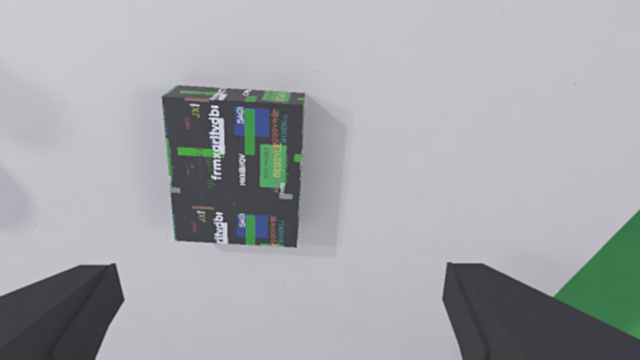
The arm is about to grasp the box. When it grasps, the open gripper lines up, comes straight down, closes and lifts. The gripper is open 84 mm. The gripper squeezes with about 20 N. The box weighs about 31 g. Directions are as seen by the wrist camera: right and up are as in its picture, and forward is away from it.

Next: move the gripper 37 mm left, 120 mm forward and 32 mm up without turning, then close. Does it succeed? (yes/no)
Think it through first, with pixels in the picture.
Open fingertips: (151, 168) and (310, 168)
Their height above the table: 12 mm
Way in: clear.
The fingers overlap it by 11 mm from their tips.
Width at the pads: 66 mm
Once gripped, the pads press on it head-on.
Weight: about 31 g
Center of mass: (238, 168), 1 mm horizontally from the middle of where it's gripped
The pads can hold that.
Answer: yes
